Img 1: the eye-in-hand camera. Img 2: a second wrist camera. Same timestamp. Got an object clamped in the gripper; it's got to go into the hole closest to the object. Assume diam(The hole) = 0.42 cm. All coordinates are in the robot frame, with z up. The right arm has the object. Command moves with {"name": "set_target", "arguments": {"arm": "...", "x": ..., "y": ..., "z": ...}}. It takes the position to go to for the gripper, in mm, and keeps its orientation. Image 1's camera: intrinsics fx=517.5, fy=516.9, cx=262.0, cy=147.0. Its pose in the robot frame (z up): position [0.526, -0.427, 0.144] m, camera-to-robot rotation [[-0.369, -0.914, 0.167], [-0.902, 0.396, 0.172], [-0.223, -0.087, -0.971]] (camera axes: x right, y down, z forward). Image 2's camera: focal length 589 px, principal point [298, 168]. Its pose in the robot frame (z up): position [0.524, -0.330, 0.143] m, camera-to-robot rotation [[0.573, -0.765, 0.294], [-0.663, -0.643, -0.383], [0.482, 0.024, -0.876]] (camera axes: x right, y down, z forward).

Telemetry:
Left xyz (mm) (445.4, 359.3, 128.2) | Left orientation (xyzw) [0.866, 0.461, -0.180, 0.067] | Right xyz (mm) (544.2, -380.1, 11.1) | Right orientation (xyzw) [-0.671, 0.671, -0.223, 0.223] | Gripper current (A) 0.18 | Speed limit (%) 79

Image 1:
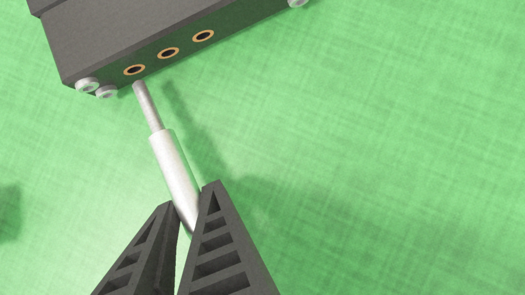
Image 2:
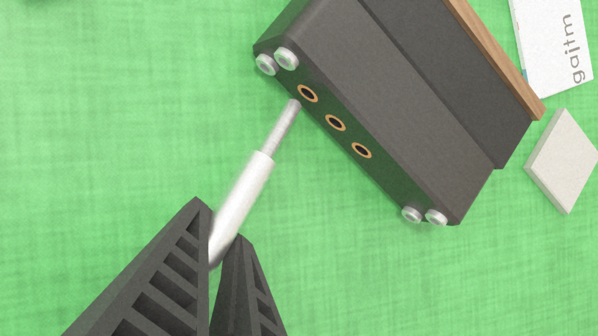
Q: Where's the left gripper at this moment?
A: (445.4, 359.3, 128.2)
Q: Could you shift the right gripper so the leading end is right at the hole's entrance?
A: {"name": "set_target", "arguments": {"arm": "right", "x": 547.7, "y": -380.8, "z": 12.2}}
